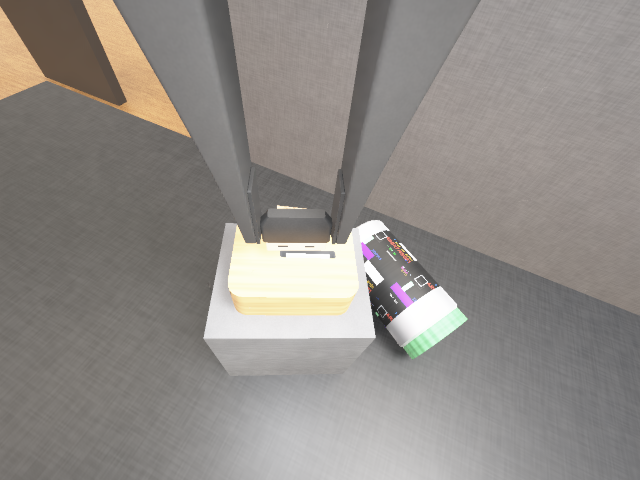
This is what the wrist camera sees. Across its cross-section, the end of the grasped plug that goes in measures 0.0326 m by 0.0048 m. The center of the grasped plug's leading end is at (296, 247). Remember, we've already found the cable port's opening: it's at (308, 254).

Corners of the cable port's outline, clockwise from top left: (280, 249), (335, 251), (336, 258), (279, 257)
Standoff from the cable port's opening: 10.4 mm
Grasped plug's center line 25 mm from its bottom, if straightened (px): (298, 218)
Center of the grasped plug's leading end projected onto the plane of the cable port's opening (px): (295, 257)
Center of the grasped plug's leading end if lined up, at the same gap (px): (309, 244)
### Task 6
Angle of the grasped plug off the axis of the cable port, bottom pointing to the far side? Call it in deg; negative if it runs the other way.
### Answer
0
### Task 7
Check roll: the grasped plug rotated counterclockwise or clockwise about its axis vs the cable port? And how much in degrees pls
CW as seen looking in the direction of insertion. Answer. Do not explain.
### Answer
0 degrees
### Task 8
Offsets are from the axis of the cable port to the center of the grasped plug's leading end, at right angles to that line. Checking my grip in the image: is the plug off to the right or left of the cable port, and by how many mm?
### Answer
Left, 7.2 mm
